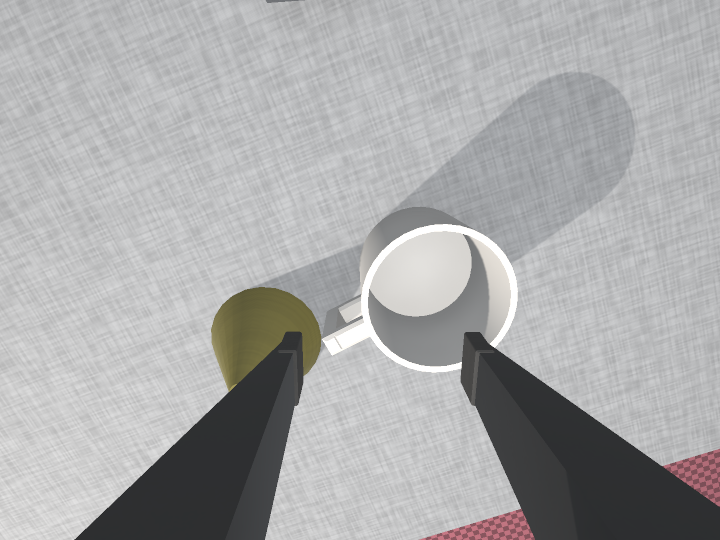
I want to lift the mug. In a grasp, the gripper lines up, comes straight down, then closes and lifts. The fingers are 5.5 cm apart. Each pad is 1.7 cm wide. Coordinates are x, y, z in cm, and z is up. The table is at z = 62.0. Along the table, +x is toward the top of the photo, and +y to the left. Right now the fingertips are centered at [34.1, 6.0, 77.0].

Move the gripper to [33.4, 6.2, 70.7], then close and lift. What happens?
The fingers miss it, and close on air.

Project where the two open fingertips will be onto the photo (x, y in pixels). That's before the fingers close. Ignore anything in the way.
[315, 311] and [425, 312]
